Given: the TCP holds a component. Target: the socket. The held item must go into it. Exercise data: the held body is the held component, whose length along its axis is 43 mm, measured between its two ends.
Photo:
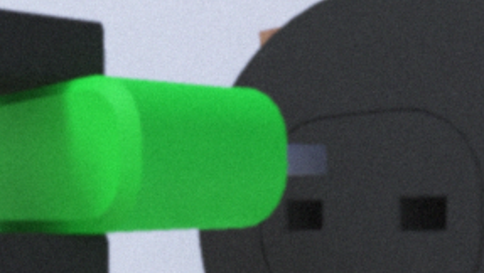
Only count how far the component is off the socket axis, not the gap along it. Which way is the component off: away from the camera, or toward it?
away
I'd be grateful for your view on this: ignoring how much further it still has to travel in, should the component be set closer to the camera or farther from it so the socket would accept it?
closer
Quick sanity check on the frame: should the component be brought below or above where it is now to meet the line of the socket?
Below
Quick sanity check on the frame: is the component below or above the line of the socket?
Above
